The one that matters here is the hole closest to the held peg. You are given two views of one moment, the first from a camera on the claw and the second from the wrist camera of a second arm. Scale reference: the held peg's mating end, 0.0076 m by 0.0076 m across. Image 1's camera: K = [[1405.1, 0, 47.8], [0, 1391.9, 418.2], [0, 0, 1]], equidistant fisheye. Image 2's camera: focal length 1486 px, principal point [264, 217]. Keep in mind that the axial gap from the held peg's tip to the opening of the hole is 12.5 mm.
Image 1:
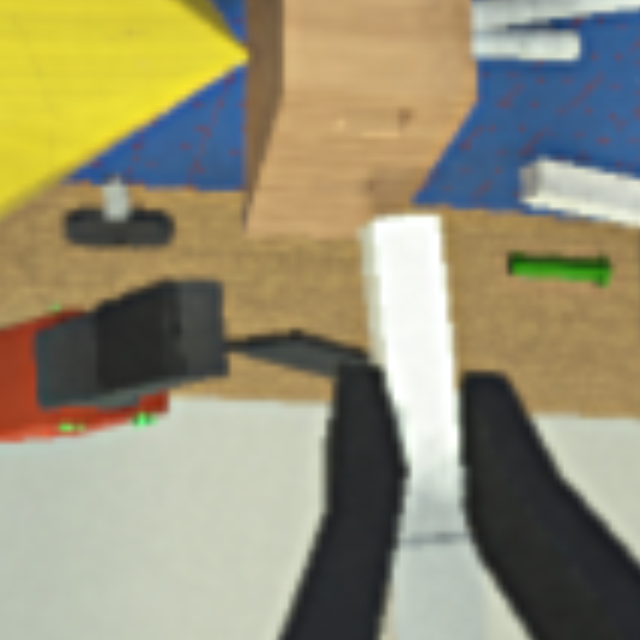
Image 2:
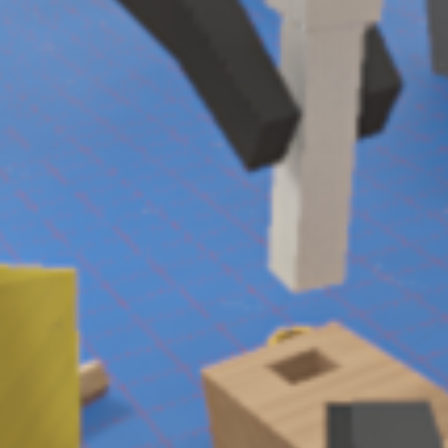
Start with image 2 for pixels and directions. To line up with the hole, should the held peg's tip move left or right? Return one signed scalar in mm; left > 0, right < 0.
1.9

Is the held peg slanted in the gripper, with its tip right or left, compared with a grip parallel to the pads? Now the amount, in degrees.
8° left

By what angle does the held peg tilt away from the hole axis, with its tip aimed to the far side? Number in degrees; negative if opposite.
5

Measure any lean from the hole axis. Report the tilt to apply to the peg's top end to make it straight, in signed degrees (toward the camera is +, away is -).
-5°

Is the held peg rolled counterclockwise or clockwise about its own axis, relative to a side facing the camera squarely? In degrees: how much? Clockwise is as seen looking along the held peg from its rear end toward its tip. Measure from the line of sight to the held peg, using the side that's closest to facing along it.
Hard to tell from this view: probably between 1° counterclockwise and 37° counterclockwise. I'd look again from closer, or from another side.

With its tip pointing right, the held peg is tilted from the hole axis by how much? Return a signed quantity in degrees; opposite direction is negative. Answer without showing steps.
-10

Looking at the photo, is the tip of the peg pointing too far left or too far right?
It's pointing too far left.

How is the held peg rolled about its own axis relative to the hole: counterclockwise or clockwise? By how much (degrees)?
Unclear from this view: somewhere between 26° clockwise and 9° counterclockwise. A closer look or another angle would help.
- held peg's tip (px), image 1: [397, 220]
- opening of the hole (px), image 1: [374, 121]
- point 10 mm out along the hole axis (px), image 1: [375, 201]
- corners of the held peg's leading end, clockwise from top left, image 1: [359, 227], [372, 218], [437, 214], [420, 223]
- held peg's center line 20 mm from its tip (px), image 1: [414, 391]
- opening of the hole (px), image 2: [303, 366]
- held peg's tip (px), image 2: [306, 276]
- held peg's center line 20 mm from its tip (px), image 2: [314, 140]
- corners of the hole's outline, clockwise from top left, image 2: [265, 365], [314, 347], [343, 366], [292, 385]
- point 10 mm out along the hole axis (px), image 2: [294, 300]
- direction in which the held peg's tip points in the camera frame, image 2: [-0.05, 0.90, 0.42]
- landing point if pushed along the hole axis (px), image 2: [317, 359]
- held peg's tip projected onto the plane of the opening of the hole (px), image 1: [395, 120]
